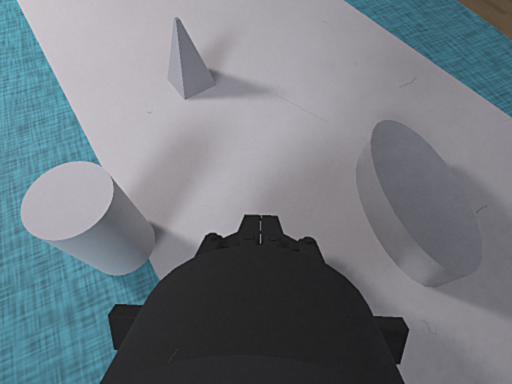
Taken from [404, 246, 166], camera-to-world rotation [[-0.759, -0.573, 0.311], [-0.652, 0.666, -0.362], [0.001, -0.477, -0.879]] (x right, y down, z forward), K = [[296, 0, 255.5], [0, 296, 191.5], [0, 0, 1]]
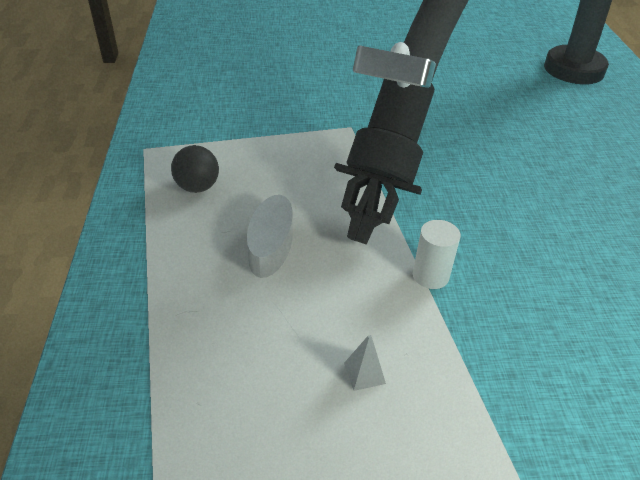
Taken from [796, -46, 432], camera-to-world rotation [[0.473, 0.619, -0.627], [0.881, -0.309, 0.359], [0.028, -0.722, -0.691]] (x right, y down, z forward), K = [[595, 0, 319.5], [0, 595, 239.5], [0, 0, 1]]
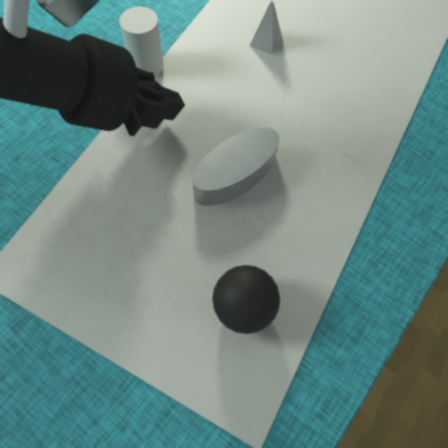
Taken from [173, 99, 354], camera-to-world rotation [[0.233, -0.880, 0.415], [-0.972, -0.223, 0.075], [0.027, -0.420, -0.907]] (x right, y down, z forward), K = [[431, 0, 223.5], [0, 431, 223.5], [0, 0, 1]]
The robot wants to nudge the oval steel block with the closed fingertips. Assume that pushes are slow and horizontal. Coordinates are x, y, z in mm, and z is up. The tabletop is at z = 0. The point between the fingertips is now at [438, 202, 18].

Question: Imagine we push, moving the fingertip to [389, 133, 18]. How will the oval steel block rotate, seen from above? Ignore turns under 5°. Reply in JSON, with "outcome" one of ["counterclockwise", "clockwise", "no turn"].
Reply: {"outcome": "no turn"}
